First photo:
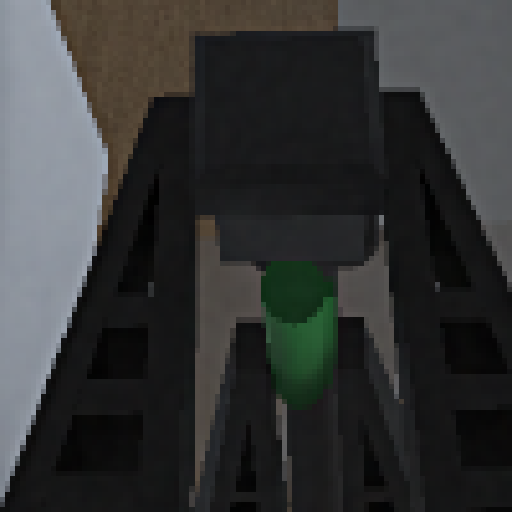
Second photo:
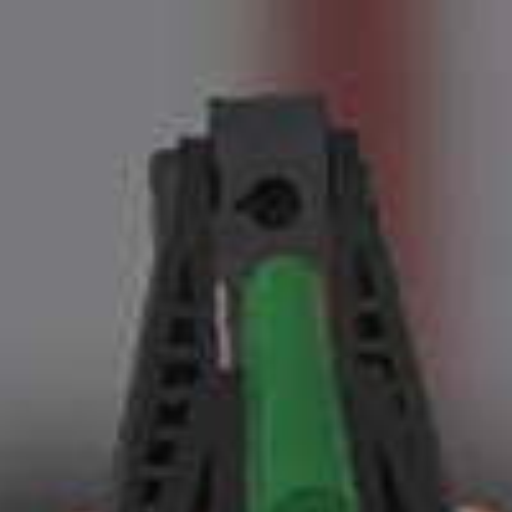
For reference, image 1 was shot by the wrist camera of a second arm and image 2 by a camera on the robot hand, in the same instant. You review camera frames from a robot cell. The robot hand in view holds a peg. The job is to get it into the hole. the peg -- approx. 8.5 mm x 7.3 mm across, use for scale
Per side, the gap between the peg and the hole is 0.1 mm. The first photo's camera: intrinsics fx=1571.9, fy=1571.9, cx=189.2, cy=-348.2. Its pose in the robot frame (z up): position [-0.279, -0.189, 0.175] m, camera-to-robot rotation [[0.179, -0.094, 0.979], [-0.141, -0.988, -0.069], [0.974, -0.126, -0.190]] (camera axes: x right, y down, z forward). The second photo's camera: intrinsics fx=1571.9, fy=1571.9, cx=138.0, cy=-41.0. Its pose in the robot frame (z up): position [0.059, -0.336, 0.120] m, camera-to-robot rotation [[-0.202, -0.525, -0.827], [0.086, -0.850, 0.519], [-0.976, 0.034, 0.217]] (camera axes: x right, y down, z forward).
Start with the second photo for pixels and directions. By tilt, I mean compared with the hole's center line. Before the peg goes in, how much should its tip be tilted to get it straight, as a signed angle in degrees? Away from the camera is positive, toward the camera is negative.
-7°
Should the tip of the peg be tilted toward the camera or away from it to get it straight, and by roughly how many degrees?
Toward the camera, 7°
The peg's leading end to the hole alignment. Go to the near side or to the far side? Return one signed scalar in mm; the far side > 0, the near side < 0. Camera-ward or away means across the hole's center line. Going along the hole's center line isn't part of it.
-0.1
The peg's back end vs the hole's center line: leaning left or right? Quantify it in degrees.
0 degrees
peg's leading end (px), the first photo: (292, 289)
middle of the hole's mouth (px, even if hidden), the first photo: (289, 203)
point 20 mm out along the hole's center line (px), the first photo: (292, 273)
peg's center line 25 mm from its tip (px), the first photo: (295, 334)
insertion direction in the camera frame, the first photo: [-0.06, -0.65, -0.76]
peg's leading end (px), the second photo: (284, 288)
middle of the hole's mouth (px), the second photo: (274, 204)
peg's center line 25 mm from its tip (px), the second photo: (294, 371)
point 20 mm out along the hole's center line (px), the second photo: (282, 269)
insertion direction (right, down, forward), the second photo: [0.04, -0.23, 0.97]
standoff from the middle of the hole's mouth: 24.7 mm
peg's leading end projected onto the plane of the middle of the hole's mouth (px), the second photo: (274, 204)
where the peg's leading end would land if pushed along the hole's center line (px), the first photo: (289, 204)
